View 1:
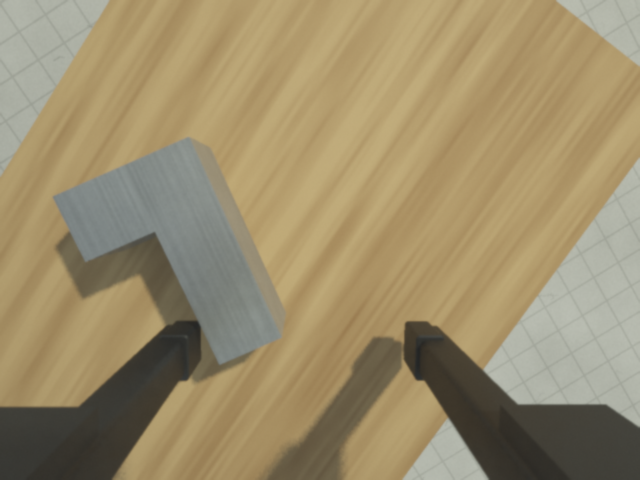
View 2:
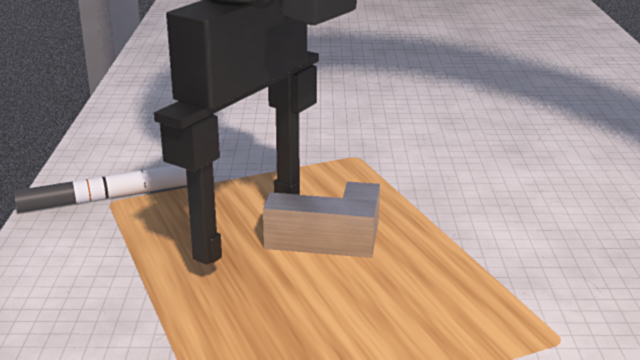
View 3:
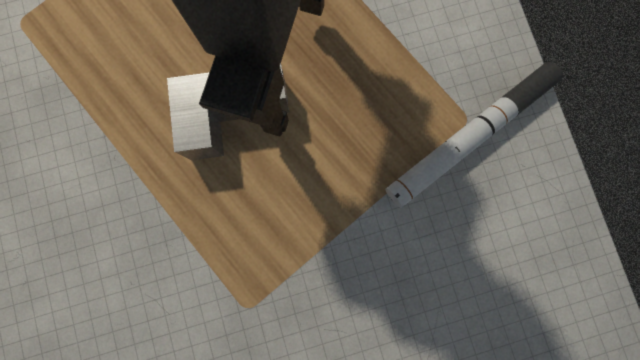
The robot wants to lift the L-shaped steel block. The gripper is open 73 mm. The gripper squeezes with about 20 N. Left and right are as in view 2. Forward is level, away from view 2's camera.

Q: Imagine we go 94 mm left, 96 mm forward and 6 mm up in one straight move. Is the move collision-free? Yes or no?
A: Yes
